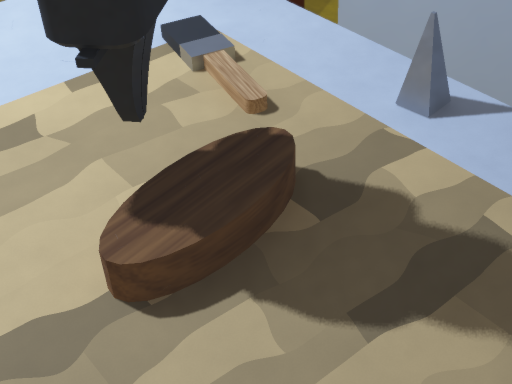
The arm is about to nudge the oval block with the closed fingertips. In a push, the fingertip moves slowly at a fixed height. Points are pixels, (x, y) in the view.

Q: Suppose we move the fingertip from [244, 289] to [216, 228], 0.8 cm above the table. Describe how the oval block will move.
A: It slides along with almost no turn.
